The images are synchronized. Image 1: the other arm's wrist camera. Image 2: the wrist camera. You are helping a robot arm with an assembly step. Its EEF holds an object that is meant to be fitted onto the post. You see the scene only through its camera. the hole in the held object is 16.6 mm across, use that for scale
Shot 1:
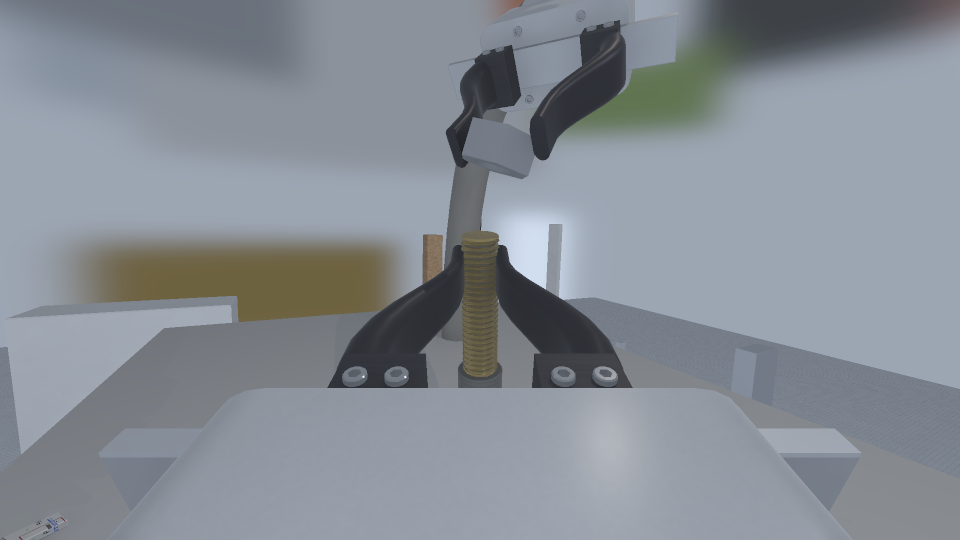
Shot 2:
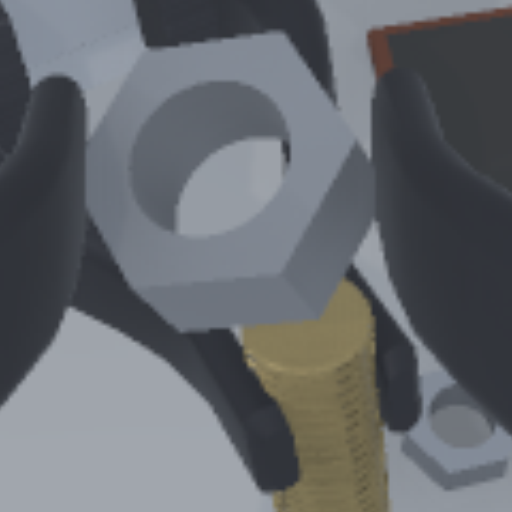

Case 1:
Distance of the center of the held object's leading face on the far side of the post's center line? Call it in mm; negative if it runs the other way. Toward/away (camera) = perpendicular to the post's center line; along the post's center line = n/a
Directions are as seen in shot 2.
-4.5
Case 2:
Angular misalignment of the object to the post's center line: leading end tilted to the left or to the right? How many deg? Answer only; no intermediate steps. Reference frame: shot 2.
13° right
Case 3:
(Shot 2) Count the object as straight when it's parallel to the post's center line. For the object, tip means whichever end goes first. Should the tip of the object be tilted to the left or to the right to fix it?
The tip should be tilted to the left.
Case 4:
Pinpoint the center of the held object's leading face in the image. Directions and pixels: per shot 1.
(493, 167)
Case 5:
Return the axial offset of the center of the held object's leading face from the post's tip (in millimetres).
25.9
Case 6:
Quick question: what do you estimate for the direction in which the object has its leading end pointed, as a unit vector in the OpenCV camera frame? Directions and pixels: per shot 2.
[0.31, 0.40, 0.86]
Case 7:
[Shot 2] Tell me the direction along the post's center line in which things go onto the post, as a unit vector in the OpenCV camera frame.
[0.12, 0.67, 0.74]
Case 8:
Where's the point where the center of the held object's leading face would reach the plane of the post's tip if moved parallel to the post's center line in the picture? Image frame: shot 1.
(492, 233)
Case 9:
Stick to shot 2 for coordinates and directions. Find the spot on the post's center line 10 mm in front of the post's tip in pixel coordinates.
(297, 265)
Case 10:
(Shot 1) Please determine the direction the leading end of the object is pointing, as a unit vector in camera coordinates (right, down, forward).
[-0.30, 0.94, 0.15]
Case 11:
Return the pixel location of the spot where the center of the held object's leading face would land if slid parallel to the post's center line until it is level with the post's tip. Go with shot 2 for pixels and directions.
(276, 354)
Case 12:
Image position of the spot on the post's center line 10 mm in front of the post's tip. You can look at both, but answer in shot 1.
(480, 210)
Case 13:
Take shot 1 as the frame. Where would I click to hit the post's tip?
(480, 234)
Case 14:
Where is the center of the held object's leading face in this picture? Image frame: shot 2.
(251, 210)
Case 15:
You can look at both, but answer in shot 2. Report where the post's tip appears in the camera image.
(305, 318)
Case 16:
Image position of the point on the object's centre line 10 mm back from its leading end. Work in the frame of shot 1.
(501, 142)
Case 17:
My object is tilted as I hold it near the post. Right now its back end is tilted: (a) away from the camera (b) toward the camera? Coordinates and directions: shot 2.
b
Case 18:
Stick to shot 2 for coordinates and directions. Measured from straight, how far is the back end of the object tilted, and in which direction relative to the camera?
16°, toward the camera
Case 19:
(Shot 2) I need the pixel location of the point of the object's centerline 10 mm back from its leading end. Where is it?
(220, 171)
